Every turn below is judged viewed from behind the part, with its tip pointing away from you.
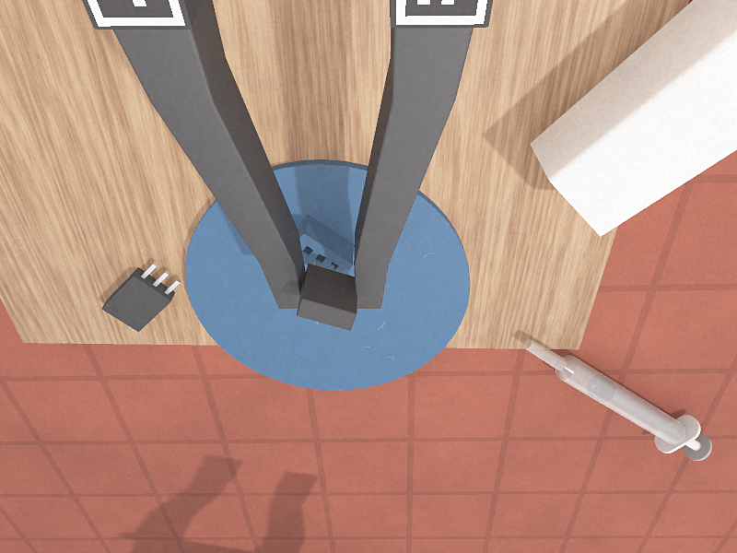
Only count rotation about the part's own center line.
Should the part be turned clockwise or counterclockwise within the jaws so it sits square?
counterclockwise
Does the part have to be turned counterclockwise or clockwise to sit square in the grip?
counterclockwise
